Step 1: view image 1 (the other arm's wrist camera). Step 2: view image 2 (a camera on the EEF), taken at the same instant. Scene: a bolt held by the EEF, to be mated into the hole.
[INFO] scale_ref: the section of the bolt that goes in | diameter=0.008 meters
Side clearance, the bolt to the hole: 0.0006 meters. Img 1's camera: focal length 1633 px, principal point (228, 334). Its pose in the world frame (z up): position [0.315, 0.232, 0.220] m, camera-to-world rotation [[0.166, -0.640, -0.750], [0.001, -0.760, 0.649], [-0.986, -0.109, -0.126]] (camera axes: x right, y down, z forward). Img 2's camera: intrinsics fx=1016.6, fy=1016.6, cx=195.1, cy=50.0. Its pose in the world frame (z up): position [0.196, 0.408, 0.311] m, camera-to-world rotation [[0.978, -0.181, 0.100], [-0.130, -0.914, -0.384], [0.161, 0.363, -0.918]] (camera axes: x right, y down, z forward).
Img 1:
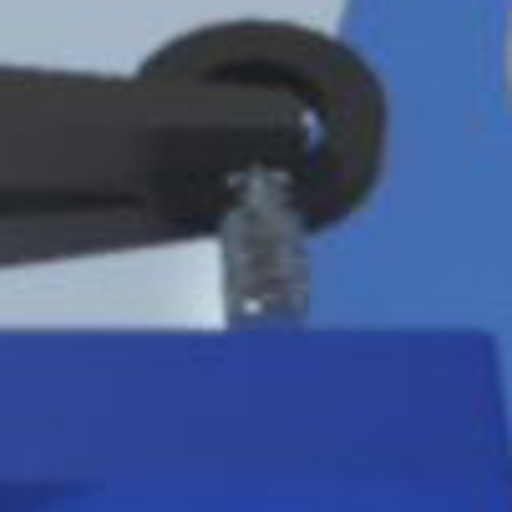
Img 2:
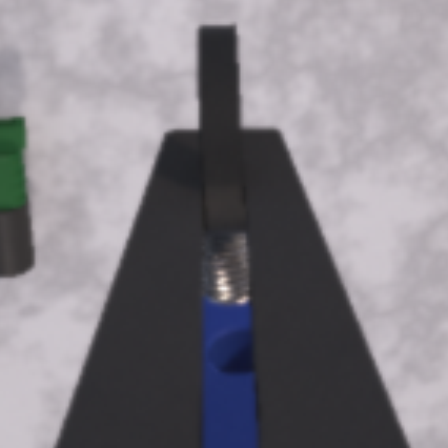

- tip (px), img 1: (267, 332)
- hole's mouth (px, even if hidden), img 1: (245, 404)
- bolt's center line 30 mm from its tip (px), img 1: (251, 87)
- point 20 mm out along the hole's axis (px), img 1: (243, 233)
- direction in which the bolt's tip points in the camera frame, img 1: [0.04, 0.81, -0.59]
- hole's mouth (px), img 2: (241, 348)
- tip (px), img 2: (229, 287)
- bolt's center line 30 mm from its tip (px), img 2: (219, 89)
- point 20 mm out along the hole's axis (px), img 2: (223, 222)
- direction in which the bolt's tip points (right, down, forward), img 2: [0.05, 0.90, 0.42]
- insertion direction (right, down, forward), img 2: [0.13, 0.91, 0.39]
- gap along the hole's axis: 8.5 mm
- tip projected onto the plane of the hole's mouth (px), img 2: (236, 338)
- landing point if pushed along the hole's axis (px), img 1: (269, 408)

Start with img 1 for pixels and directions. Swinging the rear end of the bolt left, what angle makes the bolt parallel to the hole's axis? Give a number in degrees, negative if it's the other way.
-2

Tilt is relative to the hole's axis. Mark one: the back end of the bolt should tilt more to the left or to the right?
right

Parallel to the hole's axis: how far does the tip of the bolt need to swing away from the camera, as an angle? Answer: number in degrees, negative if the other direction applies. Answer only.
-4

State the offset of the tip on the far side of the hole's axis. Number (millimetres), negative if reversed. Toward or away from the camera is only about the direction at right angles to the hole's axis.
+0.6

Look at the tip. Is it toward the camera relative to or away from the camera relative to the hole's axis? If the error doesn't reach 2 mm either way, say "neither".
neither

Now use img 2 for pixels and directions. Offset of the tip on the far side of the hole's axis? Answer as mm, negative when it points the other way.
+2.1
